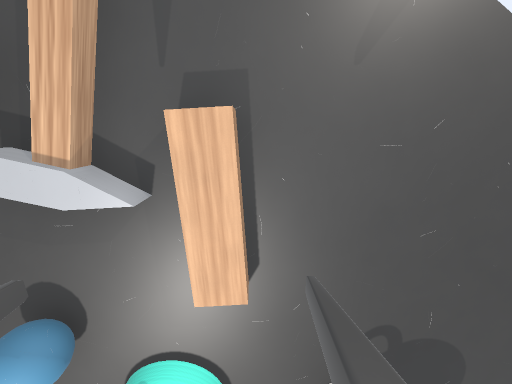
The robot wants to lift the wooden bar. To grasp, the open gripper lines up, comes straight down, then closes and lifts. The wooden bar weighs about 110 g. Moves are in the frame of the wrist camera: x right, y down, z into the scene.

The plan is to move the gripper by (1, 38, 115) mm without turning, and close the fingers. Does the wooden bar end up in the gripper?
Yes.

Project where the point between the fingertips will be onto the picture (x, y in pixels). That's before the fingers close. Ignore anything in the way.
(218, 274)

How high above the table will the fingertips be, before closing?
4 mm

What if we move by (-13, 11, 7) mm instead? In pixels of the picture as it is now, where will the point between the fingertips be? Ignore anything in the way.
(142, 306)

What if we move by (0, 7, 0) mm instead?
(166, 304)
